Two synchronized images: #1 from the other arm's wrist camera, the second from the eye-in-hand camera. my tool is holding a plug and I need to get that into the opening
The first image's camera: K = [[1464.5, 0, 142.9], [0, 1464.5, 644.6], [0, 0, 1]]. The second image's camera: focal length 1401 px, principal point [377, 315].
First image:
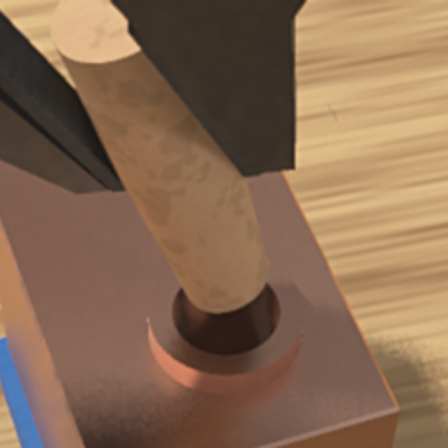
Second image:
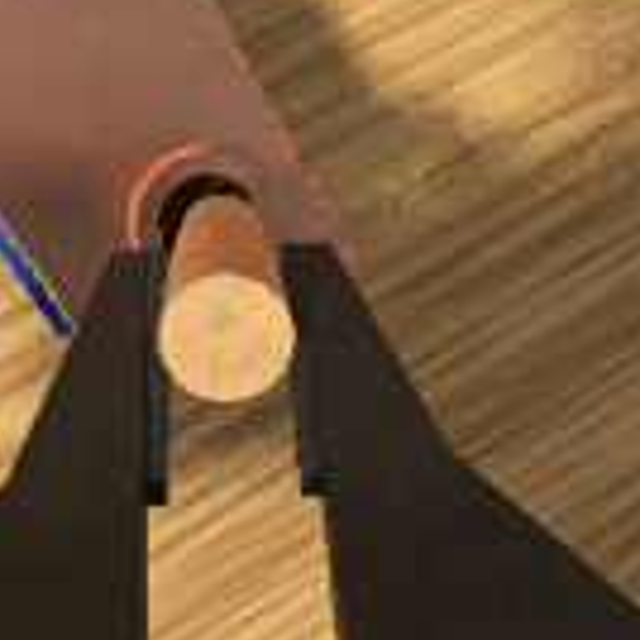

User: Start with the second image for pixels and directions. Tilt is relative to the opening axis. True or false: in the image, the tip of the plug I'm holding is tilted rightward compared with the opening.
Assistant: True
